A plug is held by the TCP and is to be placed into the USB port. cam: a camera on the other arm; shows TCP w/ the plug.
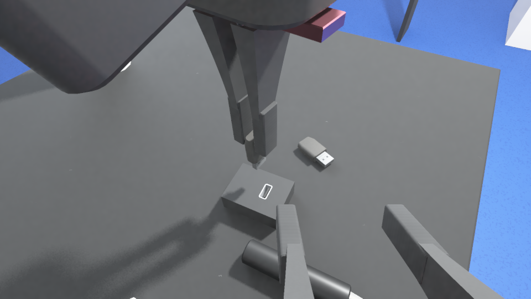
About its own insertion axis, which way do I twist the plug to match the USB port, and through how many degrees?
Counterclockwise, through 12 degrees.
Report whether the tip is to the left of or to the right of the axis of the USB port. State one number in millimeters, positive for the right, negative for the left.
-3.3
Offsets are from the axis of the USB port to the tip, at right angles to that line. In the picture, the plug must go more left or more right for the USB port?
More right
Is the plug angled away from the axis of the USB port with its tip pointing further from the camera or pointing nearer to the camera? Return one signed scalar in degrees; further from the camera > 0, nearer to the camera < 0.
+2
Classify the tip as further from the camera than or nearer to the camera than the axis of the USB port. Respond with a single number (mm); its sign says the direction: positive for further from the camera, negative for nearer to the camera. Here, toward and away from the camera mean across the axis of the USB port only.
+11.3
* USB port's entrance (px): (265, 191)
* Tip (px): (259, 163)
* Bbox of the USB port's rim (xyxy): [259, 184, 271, 198]
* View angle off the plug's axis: 36°
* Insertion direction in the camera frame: [0.04, 0.65, 0.76]
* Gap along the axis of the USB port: 23.3 mm
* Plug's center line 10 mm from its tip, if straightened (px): (258, 155)
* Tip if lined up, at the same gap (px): (264, 175)
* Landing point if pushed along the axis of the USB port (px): (260, 180)
